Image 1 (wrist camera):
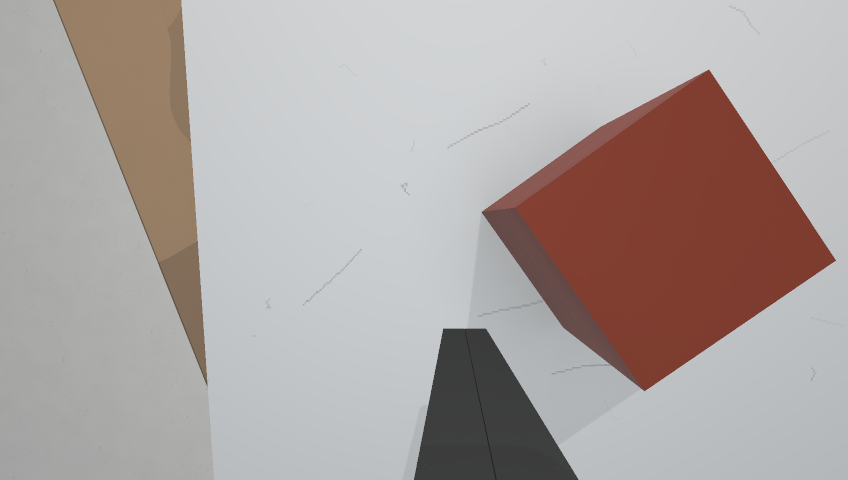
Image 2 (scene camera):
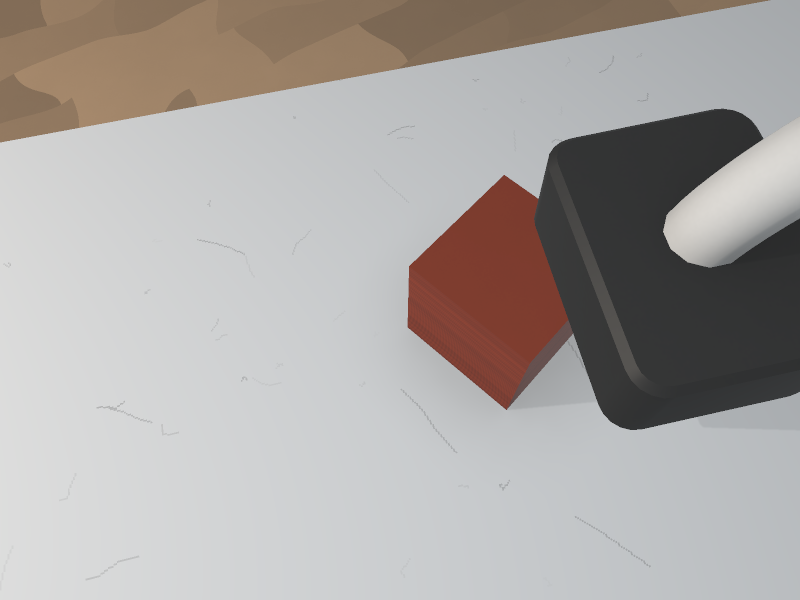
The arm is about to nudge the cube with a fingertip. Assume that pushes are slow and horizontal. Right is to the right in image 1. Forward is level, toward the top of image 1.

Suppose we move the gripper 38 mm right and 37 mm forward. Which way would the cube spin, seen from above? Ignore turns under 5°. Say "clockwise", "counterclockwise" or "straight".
clockwise
